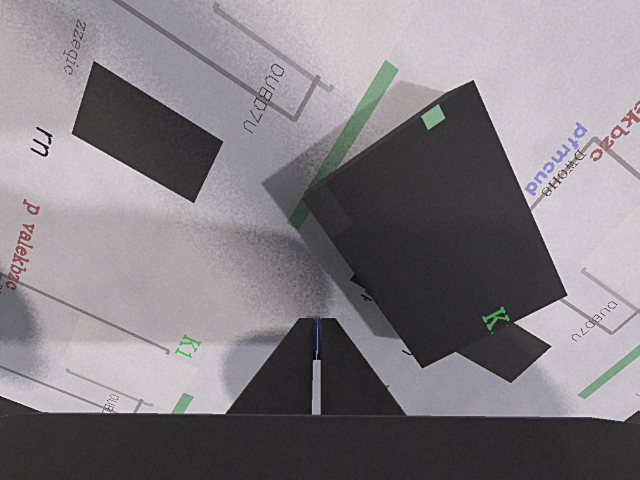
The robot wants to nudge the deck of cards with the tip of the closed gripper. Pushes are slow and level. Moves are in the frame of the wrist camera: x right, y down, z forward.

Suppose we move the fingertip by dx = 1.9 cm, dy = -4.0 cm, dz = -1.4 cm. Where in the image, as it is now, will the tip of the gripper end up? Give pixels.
(368, 225)

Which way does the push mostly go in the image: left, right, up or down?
up

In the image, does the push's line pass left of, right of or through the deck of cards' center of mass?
Left of it

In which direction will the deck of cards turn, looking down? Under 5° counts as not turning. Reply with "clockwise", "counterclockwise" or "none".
clockwise
